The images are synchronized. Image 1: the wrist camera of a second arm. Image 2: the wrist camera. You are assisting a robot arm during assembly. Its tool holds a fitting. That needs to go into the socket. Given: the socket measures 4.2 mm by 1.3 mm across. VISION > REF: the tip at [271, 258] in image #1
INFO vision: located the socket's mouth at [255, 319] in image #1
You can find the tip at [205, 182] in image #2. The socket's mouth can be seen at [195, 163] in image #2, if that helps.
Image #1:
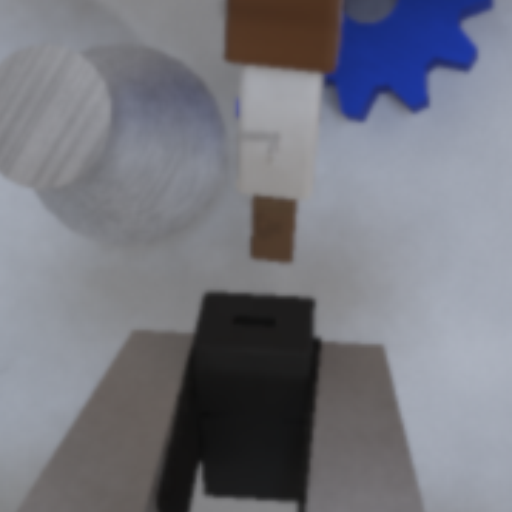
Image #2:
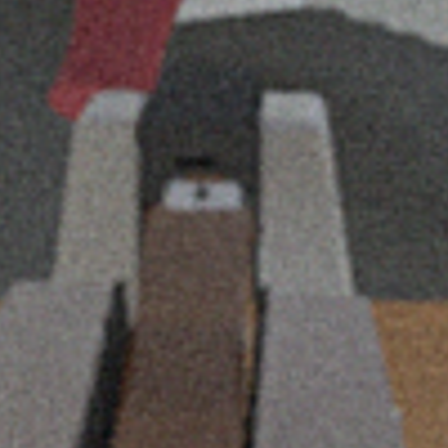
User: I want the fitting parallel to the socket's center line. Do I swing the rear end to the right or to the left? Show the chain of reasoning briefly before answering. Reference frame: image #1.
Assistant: Tip at [271, 258]
20 mm back along its center line: [283, 61]
If it were straight, that would be at [270, 66]
The difference has a component of 13.2 px to the right
At about 12.3 px/mm, that's 13.2 / 12.3 = 1.1 mm
Its rear end leans asin(1.1 / 20) = 3° that way, so its tip points to the left
Final answer: Left

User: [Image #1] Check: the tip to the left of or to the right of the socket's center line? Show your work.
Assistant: Tip at [271, 258], socket at [255, 319]
Gap along the axis ≈ 7.6 mm
Pushed straight in, it lands at [272, 317]
Its miss has a component of 17.1 px to the right
Scale that way ≈ 10.12 px/mm
Offset = 17.1 / 10.12 = 1.7 mm
Final answer: Right

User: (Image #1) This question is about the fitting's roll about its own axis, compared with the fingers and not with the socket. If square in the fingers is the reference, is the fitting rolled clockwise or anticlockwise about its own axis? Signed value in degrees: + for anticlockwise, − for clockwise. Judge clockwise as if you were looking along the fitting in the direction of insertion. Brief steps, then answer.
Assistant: Across its tip, its midline runs from [250, 255] to [292, 260]
Square in the fingers, that would run from [250, 255] to [292, 260]
So it's rolled about 0°
Final answer: 0
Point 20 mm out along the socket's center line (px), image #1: [251, 148]
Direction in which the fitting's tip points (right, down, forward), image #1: [-0.08, 0.80, 0.60]
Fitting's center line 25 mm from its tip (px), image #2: [197, 265]
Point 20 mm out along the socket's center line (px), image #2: [177, 232]
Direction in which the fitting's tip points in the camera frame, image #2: [-0.02, -0.28, 0.96]
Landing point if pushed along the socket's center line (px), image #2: [211, 158]

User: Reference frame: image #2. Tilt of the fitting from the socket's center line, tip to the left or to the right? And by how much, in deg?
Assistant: 2 degrees left

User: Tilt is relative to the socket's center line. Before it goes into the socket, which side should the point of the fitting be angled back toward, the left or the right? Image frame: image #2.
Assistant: It should be angled back toward the right.

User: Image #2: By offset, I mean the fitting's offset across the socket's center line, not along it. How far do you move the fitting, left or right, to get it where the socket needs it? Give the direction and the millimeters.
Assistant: 1.5 mm left

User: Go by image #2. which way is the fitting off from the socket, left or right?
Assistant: right
